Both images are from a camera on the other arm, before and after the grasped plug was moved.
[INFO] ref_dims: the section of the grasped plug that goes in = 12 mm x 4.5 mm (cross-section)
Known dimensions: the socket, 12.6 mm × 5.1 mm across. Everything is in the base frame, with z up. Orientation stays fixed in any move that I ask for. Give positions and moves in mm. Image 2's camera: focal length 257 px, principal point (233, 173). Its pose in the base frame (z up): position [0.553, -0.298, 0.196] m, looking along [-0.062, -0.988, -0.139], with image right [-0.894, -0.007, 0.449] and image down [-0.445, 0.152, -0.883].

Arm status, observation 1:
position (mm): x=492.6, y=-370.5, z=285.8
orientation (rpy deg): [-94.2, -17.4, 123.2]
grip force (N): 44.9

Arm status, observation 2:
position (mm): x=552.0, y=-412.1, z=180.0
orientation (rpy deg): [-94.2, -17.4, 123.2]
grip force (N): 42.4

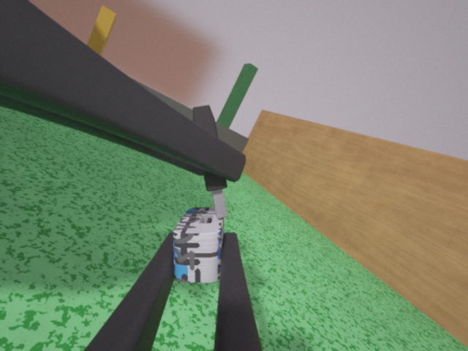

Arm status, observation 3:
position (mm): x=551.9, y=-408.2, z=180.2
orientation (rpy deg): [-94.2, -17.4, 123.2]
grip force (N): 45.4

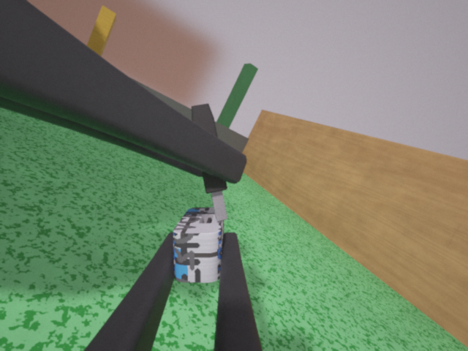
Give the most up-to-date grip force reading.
45.4 N
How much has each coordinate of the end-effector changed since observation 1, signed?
x=59.3, y=-37.7, z=-105.6
